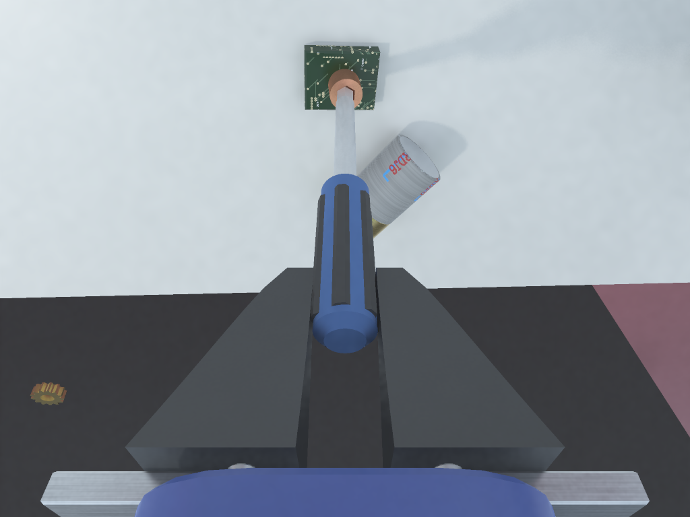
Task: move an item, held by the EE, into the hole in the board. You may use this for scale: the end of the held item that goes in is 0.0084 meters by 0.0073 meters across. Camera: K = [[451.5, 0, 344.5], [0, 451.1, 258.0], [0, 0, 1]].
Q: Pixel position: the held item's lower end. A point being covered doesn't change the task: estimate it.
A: [345, 94]
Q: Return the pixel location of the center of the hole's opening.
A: [346, 95]
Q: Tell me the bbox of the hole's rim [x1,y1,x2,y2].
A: [337, 86, 354, 103]
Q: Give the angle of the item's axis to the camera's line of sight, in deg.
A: 25°
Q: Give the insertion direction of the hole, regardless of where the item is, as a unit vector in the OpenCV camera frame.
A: [-0.10, -0.71, 0.70]
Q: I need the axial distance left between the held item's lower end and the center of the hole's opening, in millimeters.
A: 0 mm
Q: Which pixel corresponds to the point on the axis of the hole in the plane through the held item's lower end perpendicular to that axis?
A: [346, 95]
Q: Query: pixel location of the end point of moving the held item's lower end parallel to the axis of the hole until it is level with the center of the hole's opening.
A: [344, 94]
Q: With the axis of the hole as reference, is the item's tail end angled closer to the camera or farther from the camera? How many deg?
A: Closer, 1°
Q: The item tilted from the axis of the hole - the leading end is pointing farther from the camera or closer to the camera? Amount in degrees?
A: Farther, 1°
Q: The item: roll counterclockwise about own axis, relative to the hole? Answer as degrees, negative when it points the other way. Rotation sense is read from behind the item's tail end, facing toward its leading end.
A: 3
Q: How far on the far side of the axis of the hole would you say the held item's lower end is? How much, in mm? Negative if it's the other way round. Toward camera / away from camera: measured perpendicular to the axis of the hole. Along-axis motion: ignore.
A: 0
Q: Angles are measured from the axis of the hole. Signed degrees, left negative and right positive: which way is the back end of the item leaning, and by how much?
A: -5°
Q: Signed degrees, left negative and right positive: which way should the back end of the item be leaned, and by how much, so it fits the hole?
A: +5°
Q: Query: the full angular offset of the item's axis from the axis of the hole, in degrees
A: 6°
